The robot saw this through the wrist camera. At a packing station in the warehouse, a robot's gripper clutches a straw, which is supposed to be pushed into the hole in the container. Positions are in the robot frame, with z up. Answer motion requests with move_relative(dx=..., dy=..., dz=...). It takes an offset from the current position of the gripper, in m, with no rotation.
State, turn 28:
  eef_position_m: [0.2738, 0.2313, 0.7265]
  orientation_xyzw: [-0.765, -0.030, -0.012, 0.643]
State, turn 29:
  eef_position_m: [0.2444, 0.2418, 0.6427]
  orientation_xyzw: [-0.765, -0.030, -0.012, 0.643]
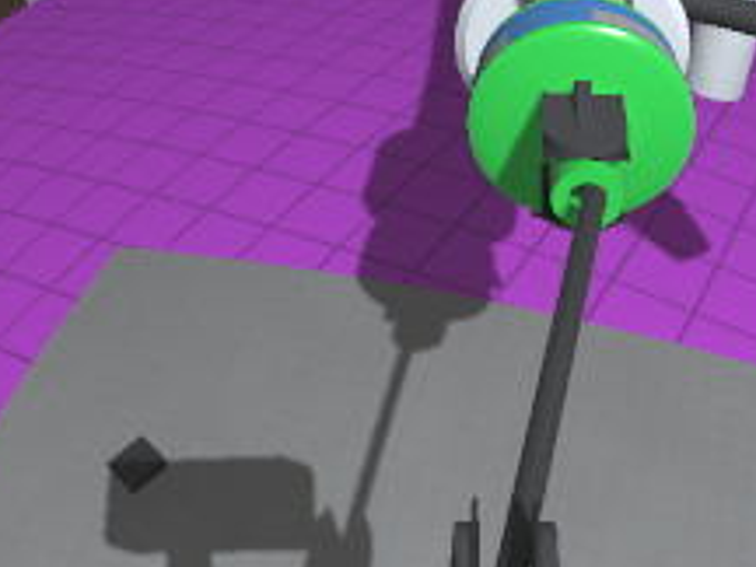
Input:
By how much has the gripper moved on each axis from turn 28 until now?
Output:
[-0.0294, 0.0105, -0.0838]
